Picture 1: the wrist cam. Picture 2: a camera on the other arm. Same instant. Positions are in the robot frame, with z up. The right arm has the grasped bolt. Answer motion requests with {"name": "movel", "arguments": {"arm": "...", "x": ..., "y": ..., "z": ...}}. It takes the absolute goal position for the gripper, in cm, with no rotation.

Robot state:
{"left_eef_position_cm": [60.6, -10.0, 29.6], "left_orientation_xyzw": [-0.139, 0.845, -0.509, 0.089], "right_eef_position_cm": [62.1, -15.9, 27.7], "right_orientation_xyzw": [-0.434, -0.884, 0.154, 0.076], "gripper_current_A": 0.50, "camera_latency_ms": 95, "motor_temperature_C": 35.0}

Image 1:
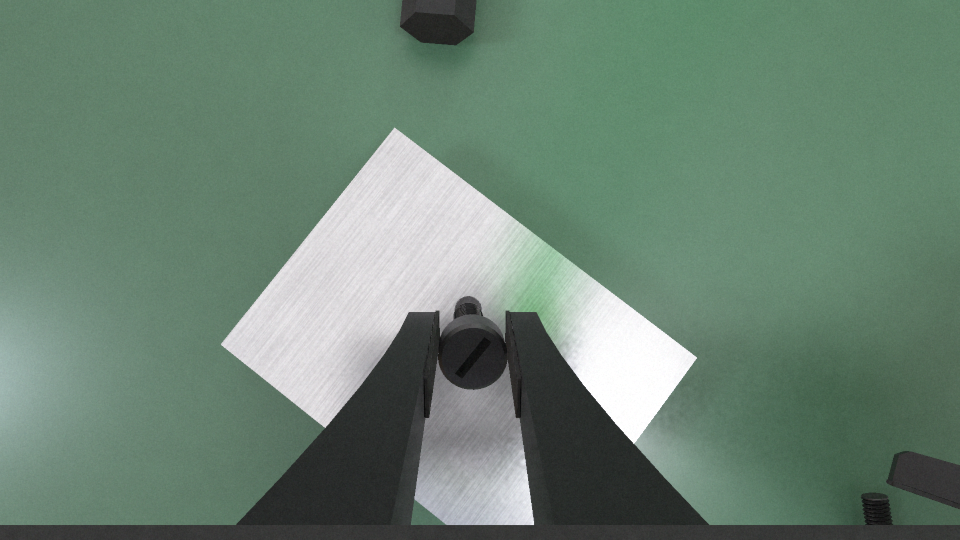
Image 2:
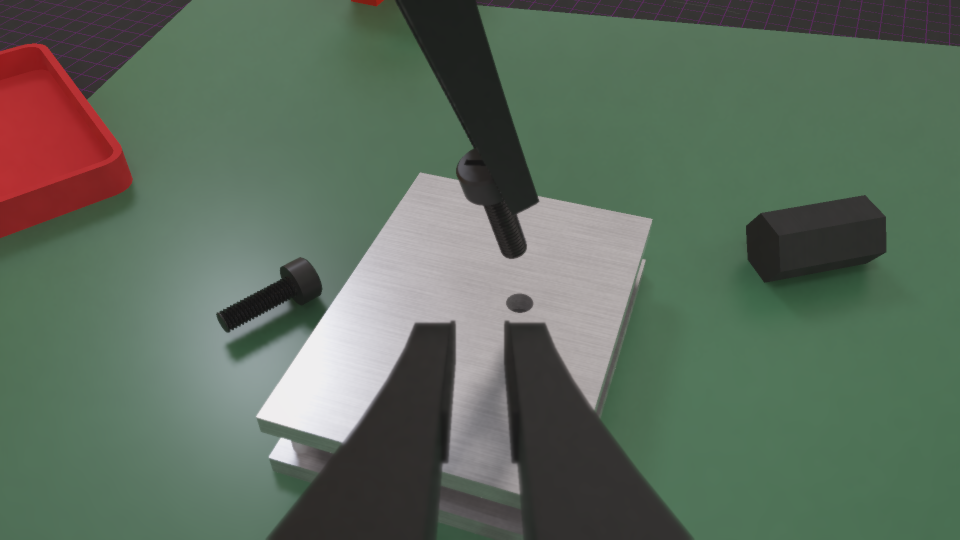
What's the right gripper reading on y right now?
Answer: -15.9
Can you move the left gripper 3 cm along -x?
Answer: {"name": "movel", "arguments": {"arm": "left", "x": 57.6, "y": -10.0, "z": 29.6}}
